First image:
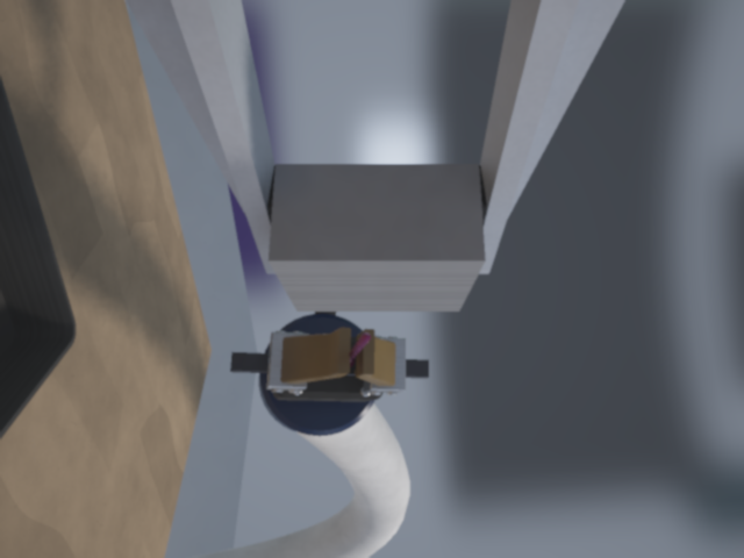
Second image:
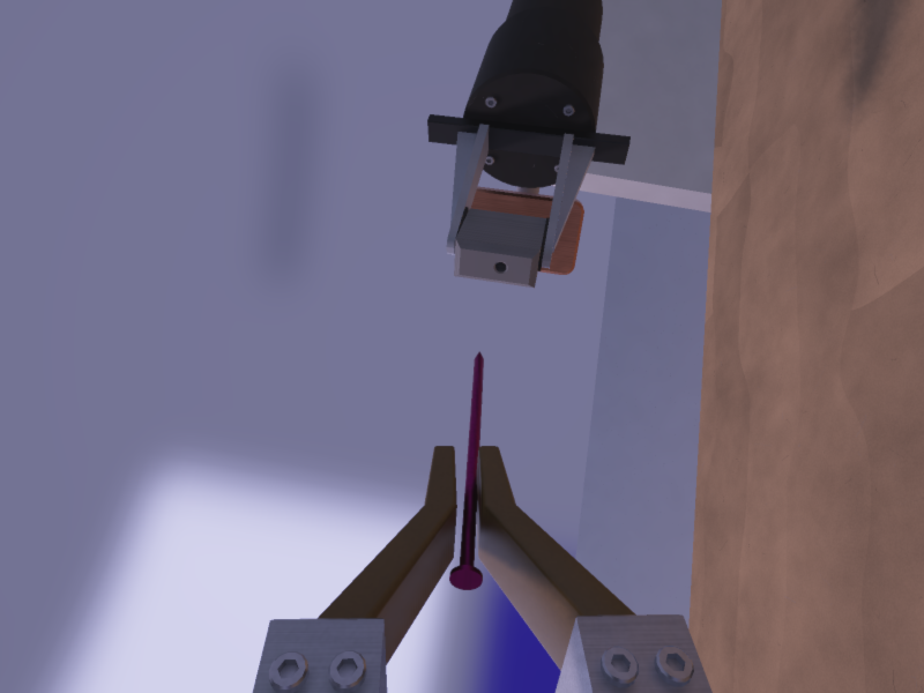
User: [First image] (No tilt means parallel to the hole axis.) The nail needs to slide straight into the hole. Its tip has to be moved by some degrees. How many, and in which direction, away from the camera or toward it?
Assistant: 5.5 degrees, away from the camera.
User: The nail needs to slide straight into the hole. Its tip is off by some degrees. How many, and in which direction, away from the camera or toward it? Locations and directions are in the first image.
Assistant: 5.5 degrees, toward the camera.
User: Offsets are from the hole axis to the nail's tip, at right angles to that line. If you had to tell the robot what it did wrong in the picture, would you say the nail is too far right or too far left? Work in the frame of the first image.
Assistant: I'd say it's too far left.
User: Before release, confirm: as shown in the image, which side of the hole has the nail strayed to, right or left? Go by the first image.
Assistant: Left
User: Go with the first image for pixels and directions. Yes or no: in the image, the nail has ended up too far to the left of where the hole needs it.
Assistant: Yes
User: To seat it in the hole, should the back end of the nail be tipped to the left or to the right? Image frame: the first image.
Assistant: right
